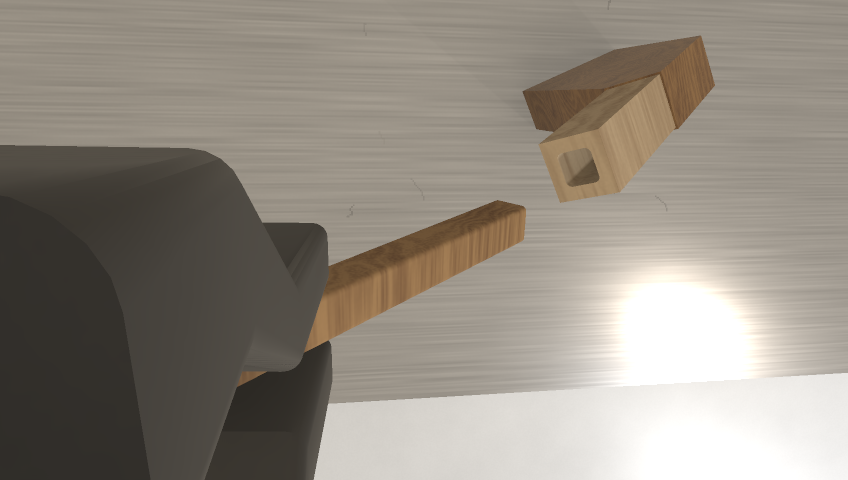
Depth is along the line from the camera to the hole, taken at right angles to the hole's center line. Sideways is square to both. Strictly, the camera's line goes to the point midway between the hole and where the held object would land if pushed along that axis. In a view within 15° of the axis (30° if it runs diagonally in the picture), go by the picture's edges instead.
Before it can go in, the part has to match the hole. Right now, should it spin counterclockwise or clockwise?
counterclockwise
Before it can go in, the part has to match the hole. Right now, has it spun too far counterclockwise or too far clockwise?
clockwise
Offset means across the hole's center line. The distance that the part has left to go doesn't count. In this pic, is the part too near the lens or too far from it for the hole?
Too far
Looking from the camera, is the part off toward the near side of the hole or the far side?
Far side
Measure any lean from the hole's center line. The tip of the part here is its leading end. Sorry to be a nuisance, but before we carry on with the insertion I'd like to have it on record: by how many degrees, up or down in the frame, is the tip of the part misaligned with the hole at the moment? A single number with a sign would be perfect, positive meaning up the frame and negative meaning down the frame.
-10°
